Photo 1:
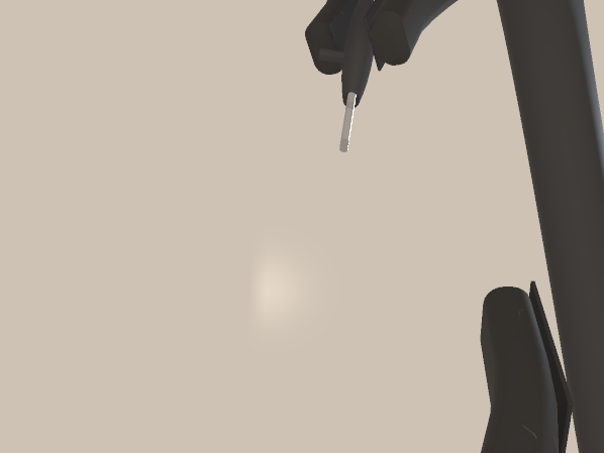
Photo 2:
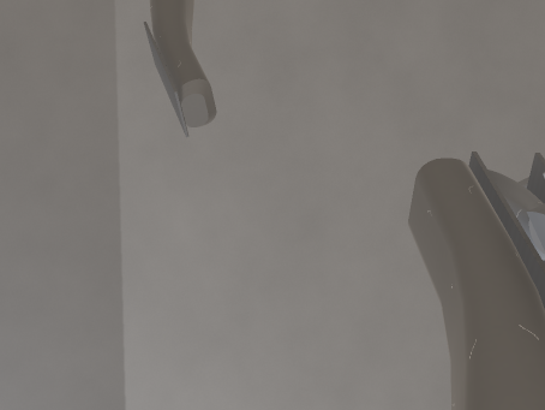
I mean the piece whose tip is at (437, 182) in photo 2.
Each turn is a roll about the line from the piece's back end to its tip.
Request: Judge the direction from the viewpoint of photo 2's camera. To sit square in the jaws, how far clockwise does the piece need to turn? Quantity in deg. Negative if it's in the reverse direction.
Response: 26
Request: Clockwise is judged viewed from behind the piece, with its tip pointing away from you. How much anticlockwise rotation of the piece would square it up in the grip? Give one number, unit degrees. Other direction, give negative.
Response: -26
